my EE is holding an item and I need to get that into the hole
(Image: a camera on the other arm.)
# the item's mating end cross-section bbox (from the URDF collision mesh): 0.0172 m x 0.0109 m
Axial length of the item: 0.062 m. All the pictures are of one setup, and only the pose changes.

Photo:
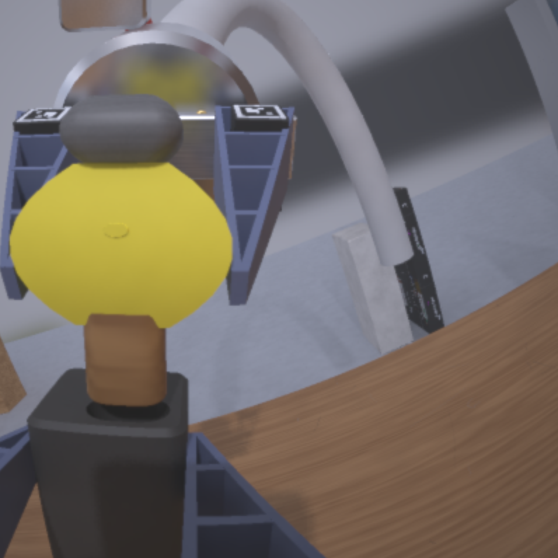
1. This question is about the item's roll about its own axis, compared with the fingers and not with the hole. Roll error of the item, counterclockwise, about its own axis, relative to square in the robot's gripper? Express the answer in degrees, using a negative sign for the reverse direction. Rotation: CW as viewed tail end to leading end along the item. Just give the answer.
0.0

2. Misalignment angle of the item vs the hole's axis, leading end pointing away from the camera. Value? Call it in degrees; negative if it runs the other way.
0.0

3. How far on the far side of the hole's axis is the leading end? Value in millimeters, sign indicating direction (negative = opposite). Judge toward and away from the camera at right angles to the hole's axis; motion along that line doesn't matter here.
0.0

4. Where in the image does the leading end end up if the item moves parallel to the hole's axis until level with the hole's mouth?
(127, 409)

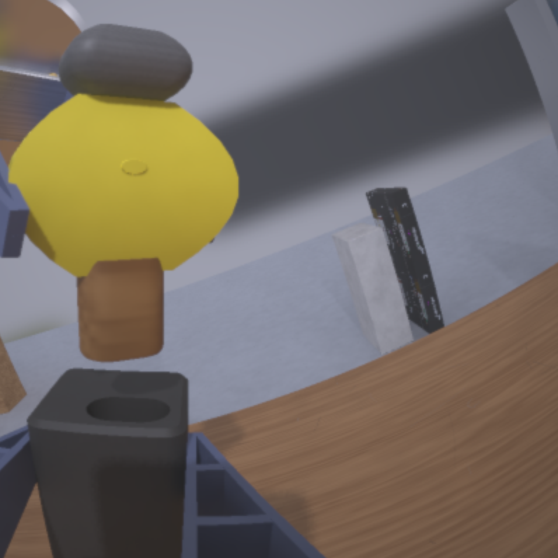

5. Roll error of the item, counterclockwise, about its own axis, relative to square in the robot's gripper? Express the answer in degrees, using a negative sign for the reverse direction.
-18.9

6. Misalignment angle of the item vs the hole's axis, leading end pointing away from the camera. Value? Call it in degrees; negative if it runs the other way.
+3.5

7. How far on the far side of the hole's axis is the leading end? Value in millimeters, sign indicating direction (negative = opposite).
-3.6

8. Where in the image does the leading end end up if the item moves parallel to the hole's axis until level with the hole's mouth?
(125, 416)

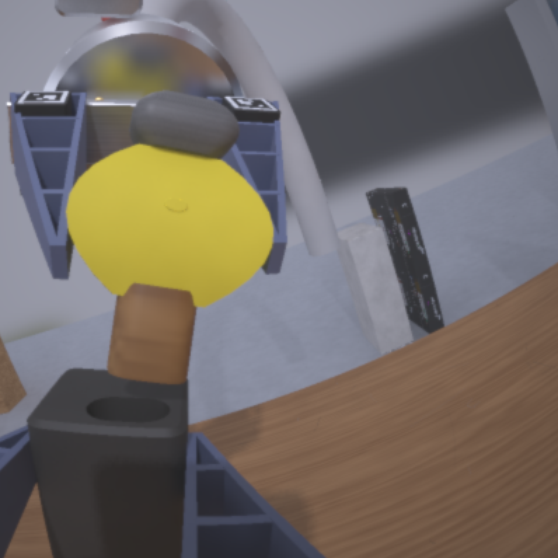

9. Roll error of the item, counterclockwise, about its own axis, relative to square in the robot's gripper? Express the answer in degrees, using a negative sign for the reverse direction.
+1.0

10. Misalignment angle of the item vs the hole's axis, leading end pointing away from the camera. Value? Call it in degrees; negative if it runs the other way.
-11.5

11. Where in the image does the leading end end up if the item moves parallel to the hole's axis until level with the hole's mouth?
(147, 409)

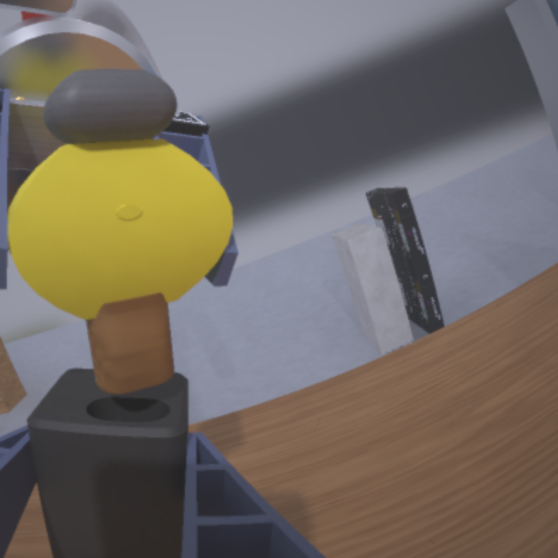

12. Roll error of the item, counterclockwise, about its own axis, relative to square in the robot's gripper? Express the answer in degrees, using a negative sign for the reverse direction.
+0.4

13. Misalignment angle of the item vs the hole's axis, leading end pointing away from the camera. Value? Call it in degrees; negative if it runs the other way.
+5.4

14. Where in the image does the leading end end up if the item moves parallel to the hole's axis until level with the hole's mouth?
(137, 409)

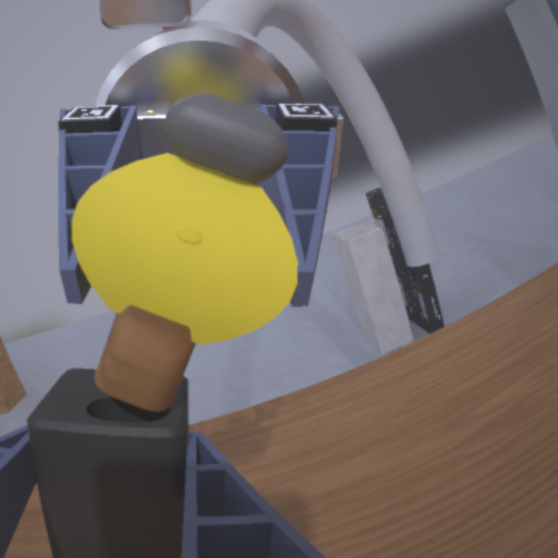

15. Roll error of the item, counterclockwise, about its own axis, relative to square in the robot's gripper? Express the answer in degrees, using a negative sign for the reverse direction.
+0.2

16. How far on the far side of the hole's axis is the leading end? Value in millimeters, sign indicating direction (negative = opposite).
-2.0

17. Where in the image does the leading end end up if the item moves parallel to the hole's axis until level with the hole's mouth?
(132, 412)

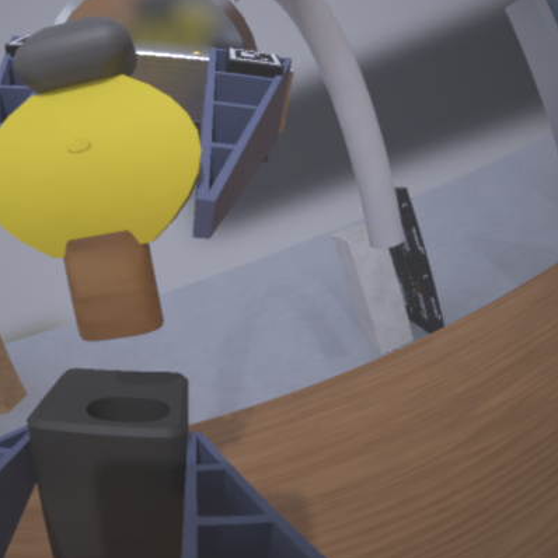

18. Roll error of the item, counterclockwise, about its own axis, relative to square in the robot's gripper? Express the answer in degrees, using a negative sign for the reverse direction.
-1.5

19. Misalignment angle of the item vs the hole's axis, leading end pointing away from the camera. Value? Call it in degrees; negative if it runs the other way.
-2.9

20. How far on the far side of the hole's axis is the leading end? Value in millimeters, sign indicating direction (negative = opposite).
-4.2

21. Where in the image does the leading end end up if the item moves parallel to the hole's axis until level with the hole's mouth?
(126, 417)

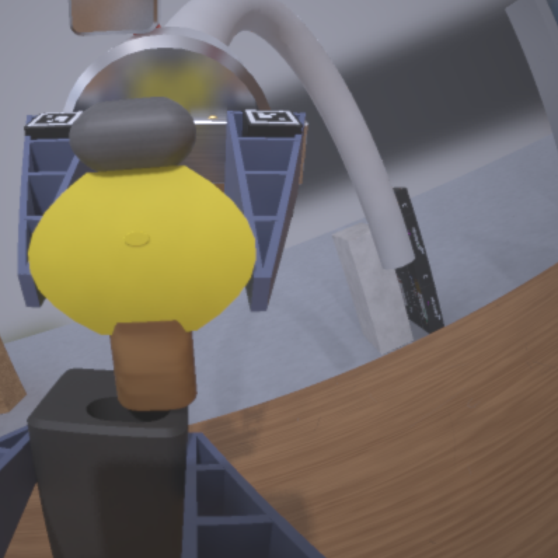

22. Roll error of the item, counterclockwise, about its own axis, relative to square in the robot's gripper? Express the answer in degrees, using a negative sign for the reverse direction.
+0.1

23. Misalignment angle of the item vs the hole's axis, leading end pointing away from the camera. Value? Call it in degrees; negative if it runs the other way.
+2.1

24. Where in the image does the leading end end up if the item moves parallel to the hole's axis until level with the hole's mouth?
(158, 408)

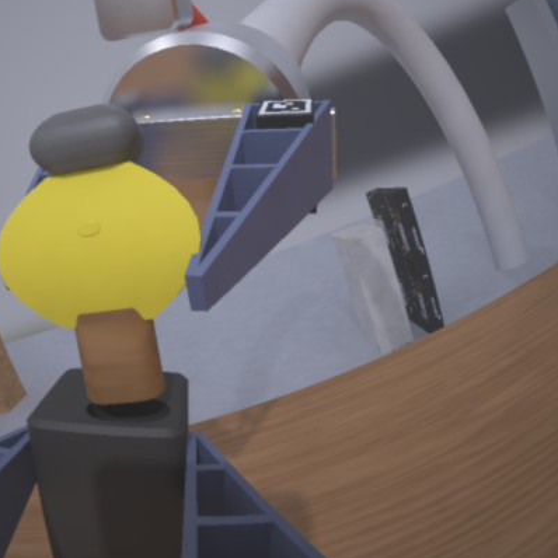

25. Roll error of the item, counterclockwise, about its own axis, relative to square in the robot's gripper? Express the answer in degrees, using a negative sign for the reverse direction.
+14.4

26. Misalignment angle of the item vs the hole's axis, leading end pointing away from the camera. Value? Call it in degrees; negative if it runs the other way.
-7.9

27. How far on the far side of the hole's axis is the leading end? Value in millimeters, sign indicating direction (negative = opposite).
+0.3

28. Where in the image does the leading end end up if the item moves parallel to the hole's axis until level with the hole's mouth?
(127, 408)
